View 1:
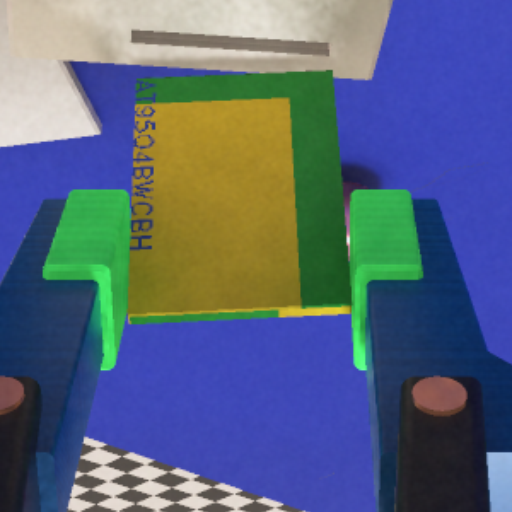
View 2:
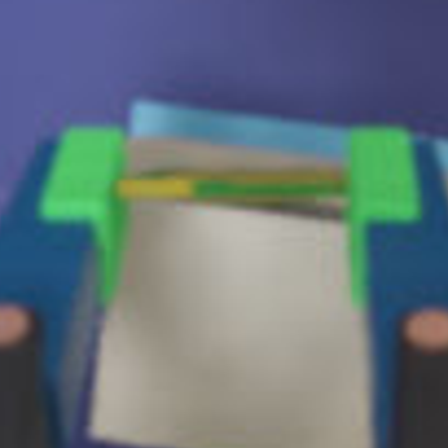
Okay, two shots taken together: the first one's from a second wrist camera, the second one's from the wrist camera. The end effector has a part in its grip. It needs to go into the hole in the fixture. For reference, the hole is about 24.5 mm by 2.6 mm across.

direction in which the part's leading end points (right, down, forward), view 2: [0.05, 0.13, 0.99]
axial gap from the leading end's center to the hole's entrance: 2.8 mm
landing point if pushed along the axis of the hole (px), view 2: [256, 176]
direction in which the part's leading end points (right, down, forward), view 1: [-0.05, -0.76, 0.65]
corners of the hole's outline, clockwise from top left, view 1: [131, 29], [332, 43], [329, 56], [130, 42]
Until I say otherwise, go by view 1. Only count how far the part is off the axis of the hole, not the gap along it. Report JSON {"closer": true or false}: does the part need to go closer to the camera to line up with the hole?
{"closer": true}
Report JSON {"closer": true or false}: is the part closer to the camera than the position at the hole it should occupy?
{"closer": false}
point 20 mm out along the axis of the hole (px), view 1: [228, 181]
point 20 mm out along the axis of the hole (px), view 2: [250, 213]
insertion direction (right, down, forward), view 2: [0.02, 0.13, 0.99]
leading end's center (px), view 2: [255, 177]
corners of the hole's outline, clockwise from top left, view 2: [167, 181], [353, 205], [351, 224], [165, 200]
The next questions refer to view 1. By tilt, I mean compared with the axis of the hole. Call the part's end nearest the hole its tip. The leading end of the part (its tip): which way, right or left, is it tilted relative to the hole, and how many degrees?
Left, 2.0°
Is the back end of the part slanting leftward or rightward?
It slants rightward.
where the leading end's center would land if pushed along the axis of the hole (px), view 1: [235, 60]
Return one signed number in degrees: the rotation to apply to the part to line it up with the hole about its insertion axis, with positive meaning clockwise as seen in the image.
7.3
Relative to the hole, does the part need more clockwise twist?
Yes.
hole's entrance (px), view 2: [259, 203]
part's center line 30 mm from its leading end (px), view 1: [240, 298]
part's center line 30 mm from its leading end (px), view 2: [231, 188]
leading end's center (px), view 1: [235, 78]
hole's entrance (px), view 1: [231, 43]
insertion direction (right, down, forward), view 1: [-0.02, -0.76, 0.65]
